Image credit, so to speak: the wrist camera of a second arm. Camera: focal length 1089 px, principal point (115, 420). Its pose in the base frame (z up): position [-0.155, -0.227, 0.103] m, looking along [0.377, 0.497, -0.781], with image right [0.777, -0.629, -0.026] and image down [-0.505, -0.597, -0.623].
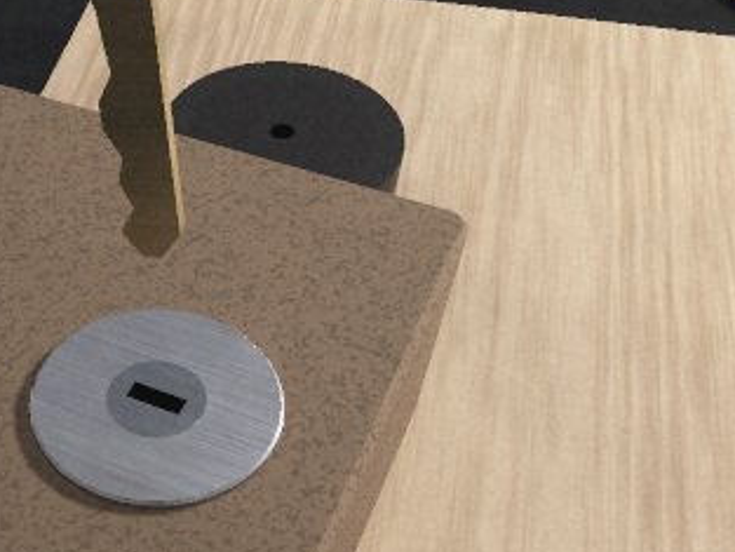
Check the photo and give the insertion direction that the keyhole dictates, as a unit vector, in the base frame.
[0.00, 0.00, -1.00]
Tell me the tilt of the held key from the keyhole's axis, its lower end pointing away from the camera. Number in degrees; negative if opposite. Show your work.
If it were straight, the held key would be seen about 47° from end-on
It's seen about 56° from end-on
Its tail end leans 56 - 47 = 9° away from the camera, so its lower end points toward the camera
So: -9
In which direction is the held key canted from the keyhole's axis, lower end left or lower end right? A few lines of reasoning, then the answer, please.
Lower end at (155, 252)
20 mm back along its center line: (128, 71)
If it were straight, that would be at (155, 85)
The difference has a component of 26.9 px left
At about 11.07 px/mm, that's 26.9 / 11.07 = 2.4 mm
Its tail end leans asin(2.4 / 20) = 7° that way, so its lower end points right
So: right
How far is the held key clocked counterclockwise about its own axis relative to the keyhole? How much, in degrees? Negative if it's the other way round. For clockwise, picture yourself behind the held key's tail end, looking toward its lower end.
+10
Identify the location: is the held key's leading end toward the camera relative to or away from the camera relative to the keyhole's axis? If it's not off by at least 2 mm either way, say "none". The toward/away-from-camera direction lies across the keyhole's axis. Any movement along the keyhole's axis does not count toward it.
toward
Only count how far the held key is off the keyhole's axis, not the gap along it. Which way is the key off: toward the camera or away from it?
Toward the camera, 3.2 mm.
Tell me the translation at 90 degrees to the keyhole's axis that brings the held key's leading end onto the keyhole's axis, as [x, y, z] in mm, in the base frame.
[2.3, 2.3, 0.0]
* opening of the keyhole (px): (156, 398)
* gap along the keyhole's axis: 27.6 mm
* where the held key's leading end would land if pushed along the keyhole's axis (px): (154, 418)
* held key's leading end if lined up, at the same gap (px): (157, 231)
